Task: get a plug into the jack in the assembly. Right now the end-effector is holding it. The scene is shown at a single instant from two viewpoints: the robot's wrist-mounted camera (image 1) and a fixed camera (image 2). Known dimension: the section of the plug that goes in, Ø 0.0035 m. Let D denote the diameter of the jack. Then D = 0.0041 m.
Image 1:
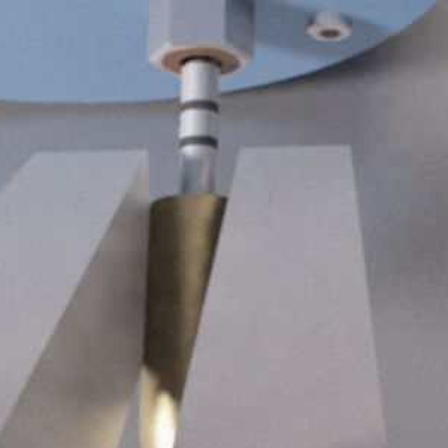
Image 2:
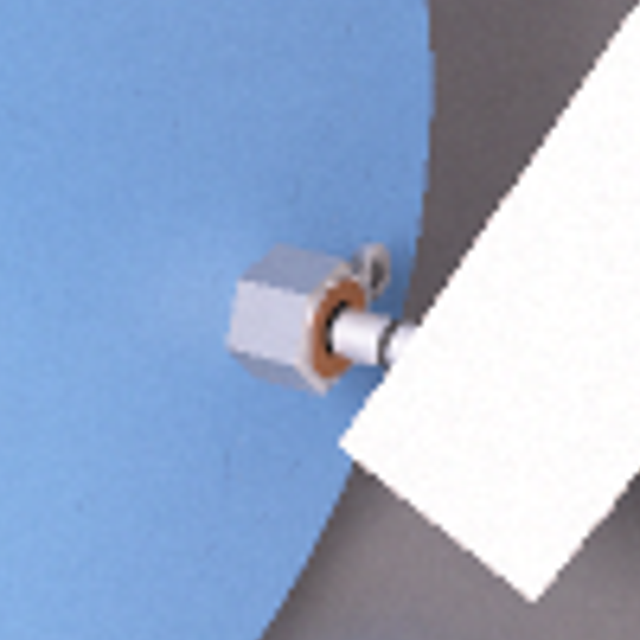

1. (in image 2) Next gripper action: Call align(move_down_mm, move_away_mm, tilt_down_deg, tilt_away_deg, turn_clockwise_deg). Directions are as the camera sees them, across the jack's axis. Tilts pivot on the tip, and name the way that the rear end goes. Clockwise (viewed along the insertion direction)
align(-0.1, -0.1, 0, 0, 0)
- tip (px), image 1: (201, 64)
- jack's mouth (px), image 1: (201, 62)
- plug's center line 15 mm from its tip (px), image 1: (196, 216)
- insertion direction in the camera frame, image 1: [-0.05, -0.93, 0.37]
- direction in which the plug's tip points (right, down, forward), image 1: [-0.04, -0.93, 0.37]
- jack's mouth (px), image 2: (337, 328)
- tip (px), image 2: (339, 330)
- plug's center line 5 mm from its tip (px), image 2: (398, 345)
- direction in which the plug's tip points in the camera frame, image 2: [-0.92, -0.20, 0.34]
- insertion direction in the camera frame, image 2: [-0.92, -0.19, 0.34]
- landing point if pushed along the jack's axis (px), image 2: (337, 330)
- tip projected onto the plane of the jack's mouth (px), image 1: (201, 63)
